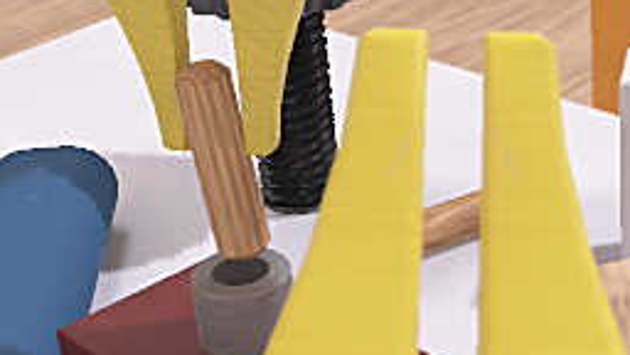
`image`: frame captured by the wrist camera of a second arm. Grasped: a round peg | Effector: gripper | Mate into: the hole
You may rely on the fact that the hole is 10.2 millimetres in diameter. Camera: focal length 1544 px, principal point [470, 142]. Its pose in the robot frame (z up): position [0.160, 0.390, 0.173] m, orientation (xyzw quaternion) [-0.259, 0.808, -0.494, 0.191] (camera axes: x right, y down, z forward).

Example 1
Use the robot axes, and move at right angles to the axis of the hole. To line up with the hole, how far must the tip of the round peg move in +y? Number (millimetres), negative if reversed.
3.5
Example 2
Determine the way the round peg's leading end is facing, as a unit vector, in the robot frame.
[-0.12, -0.03, -0.99]
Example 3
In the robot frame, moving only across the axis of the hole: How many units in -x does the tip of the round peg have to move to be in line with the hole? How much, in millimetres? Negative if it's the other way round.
1.8
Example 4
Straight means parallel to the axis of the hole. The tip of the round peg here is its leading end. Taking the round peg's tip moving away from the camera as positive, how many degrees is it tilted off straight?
-4°
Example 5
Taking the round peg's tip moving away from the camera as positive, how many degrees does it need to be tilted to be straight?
4°
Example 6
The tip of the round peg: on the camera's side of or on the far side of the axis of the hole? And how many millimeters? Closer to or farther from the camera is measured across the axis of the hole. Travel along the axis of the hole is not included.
Far side, 3.7 mm
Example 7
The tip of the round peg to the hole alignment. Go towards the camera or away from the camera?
Towards
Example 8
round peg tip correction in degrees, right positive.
-6
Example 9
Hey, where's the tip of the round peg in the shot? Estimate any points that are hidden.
[246, 252]
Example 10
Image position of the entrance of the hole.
[240, 270]
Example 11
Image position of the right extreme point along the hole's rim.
[269, 266]
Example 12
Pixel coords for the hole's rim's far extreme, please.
[238, 256]
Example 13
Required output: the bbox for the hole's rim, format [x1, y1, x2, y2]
[211, 255, 269, 286]
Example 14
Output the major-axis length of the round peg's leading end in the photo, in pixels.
36 px
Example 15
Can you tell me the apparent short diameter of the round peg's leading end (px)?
15 px
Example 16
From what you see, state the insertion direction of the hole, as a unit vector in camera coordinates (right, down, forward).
[0.05, 0.90, 0.44]
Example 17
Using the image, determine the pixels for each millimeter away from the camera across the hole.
2.9
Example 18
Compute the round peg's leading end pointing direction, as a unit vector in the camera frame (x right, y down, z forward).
[0.17, 0.90, 0.39]
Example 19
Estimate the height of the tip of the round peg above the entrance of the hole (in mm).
1.4 mm
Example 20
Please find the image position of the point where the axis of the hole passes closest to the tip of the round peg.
[239, 263]
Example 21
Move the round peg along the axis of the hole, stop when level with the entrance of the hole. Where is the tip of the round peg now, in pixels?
[247, 259]
